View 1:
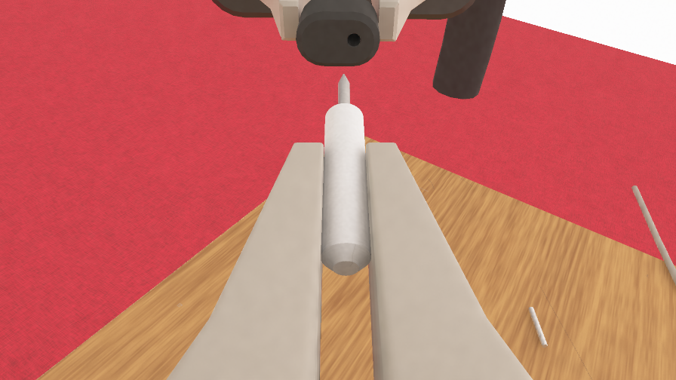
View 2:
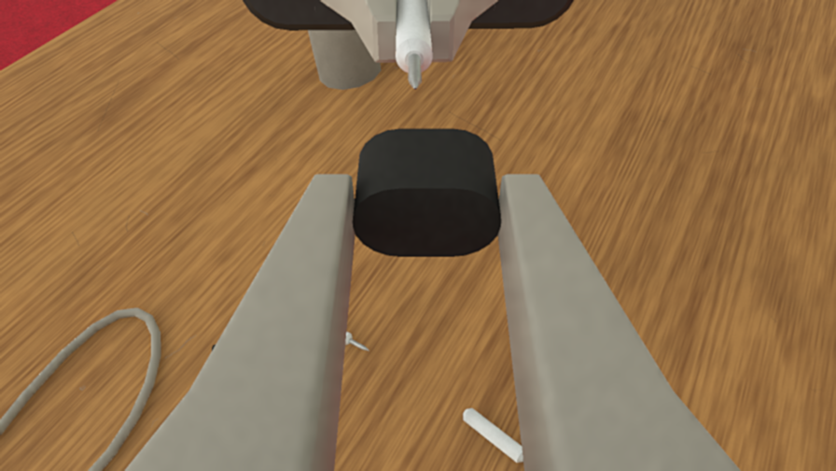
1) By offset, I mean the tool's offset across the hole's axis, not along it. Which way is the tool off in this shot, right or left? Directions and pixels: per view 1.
It's off to the left.

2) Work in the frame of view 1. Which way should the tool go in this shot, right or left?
It should go right.

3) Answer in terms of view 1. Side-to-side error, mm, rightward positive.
-2.5 mm

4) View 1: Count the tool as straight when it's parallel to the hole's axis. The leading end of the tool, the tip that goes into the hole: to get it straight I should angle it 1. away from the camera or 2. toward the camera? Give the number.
1
